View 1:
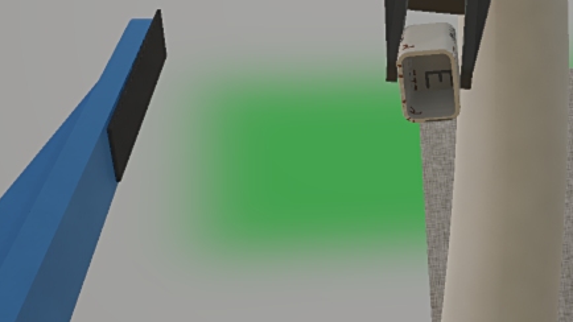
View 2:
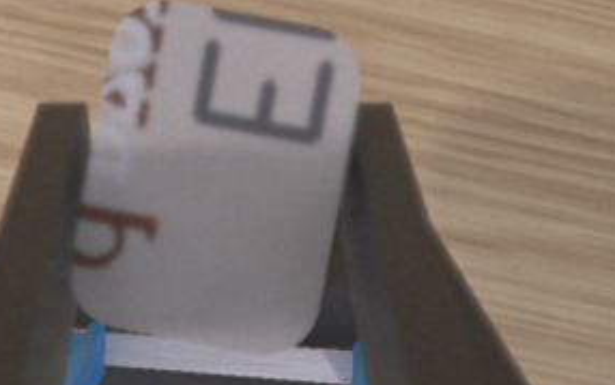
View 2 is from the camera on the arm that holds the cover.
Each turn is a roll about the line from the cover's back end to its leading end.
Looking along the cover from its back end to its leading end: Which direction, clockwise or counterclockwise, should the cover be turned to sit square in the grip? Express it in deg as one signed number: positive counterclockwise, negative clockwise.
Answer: 10.6

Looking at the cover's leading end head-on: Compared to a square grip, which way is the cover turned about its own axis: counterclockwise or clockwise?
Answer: counterclockwise

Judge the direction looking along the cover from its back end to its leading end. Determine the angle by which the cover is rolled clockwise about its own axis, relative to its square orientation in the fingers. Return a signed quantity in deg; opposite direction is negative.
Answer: 10.6
